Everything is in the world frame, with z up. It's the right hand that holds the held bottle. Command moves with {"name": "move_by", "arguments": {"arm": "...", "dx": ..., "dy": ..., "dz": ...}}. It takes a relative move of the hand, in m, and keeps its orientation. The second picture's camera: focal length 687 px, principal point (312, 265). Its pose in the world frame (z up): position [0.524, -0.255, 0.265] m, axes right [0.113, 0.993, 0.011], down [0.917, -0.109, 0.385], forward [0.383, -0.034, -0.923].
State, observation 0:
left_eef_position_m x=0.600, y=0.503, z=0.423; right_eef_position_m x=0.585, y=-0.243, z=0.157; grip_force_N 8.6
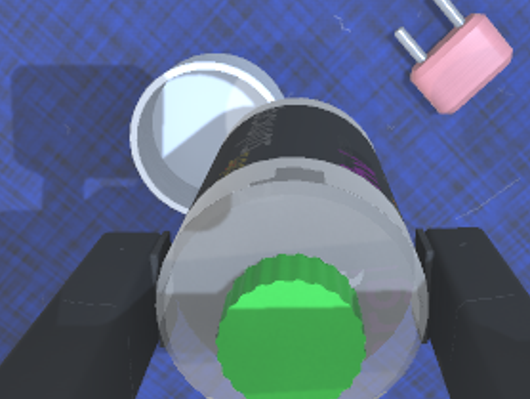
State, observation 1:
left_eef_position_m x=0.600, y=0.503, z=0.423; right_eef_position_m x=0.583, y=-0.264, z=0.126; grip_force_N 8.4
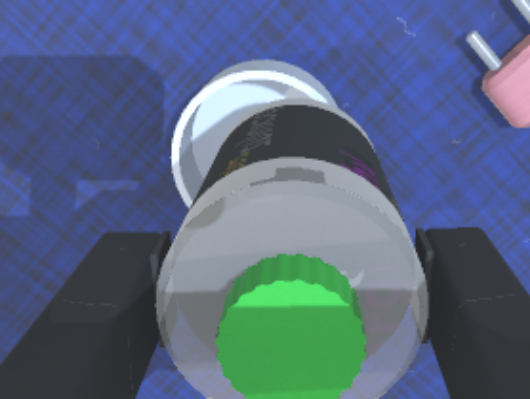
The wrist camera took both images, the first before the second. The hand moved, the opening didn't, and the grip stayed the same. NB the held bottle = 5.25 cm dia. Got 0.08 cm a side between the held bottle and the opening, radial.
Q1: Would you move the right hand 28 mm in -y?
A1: {"name": "move_by", "arguments": {"arm": "right", "dx": 0.000, "dy": -0.028, "dz": 0.000}}
